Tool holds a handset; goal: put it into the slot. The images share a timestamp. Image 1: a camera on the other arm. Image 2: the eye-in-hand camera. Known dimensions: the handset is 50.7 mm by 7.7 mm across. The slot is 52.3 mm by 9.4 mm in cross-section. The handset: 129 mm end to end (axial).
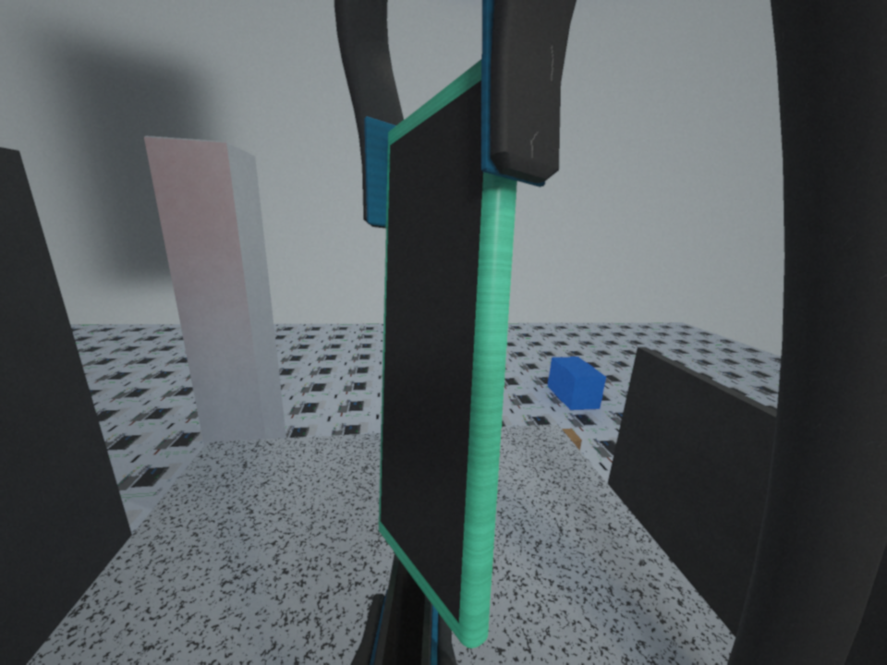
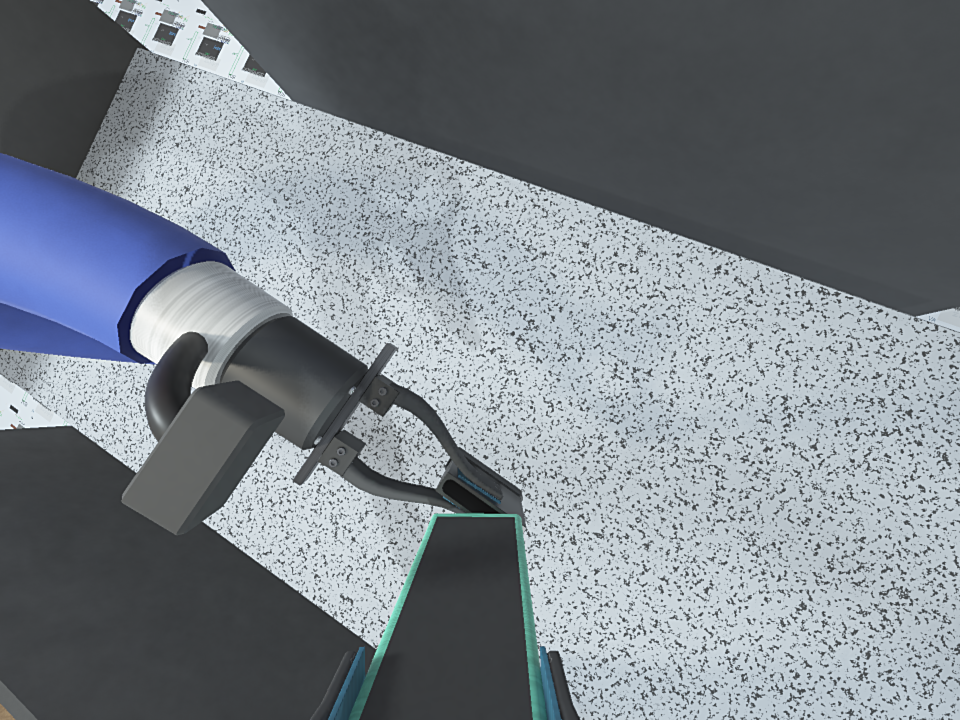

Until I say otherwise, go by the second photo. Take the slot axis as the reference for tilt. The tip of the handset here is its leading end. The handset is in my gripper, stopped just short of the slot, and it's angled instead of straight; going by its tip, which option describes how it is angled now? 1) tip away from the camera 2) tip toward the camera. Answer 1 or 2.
2
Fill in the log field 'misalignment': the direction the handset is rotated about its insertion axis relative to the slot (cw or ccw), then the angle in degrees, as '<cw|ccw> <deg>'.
ccw 35.1
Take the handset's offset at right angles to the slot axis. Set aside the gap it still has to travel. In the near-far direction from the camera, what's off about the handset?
It's too far from the camera.
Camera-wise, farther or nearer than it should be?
Farther
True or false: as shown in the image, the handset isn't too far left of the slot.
False
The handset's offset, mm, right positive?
-2 mm
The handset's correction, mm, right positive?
2 mm
